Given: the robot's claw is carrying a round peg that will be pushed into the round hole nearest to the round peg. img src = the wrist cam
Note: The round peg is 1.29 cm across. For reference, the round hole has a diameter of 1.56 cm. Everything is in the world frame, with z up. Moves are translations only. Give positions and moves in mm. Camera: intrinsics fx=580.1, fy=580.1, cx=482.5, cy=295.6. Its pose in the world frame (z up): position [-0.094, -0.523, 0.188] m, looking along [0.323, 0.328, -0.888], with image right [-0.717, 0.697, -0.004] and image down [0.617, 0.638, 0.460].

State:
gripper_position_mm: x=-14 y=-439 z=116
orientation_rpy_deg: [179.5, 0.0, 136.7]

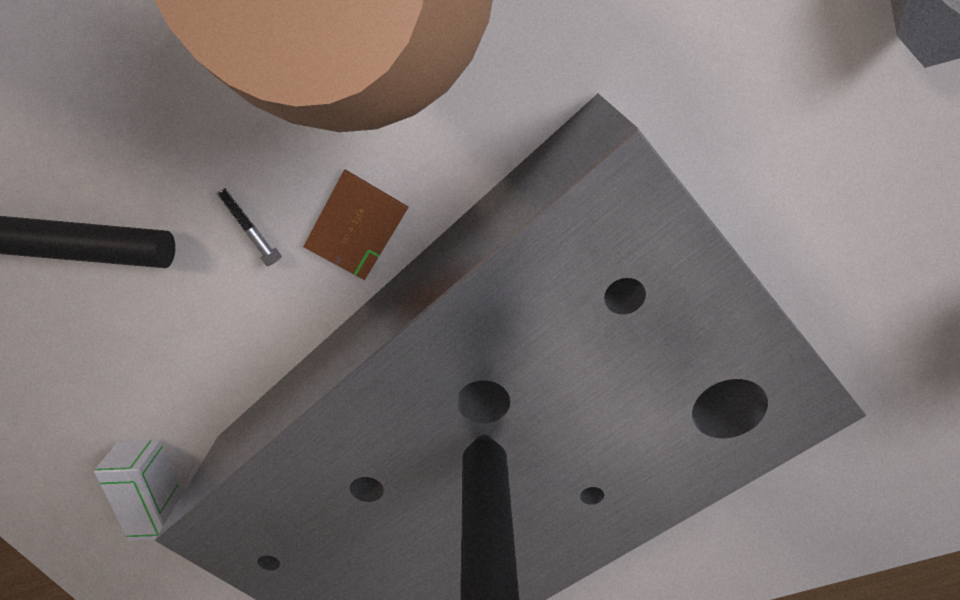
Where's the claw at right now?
x=-14 y=-439 z=116

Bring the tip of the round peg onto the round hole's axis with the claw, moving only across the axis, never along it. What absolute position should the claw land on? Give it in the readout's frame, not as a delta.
x=-24 y=-449 z=116
